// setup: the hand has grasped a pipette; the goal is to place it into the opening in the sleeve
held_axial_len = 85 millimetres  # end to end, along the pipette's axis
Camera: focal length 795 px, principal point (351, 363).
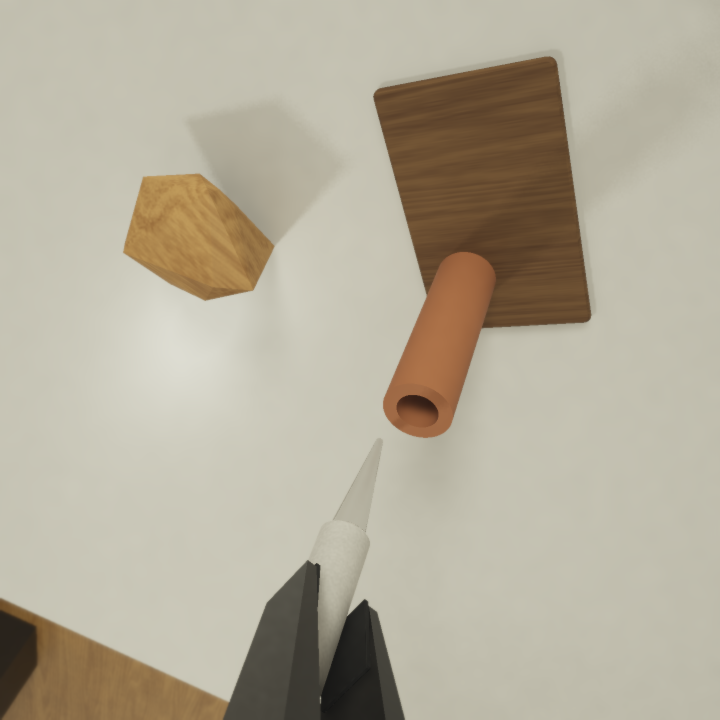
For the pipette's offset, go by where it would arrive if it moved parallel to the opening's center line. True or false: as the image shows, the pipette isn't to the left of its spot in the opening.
False
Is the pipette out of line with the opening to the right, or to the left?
left
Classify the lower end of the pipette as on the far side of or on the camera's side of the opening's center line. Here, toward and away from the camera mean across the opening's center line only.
far side
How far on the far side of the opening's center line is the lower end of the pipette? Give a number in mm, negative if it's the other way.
14.1
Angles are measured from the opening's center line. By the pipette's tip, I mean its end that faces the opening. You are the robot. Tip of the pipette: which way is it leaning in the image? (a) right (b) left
b
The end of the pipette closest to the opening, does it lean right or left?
It leans left.
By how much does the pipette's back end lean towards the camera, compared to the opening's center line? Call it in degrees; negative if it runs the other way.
0
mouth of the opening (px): (417, 411)
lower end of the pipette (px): (379, 440)
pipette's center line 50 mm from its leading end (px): (325, 592)
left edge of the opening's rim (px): (397, 403)
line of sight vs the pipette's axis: 48°
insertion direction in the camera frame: [0.30, -0.62, 0.73]
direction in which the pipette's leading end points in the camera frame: [0.28, -0.63, 0.72]
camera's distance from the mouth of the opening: 21.1 cm
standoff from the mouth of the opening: 1.7 mm
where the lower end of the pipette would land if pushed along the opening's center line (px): (381, 436)
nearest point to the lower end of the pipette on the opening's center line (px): (415, 415)
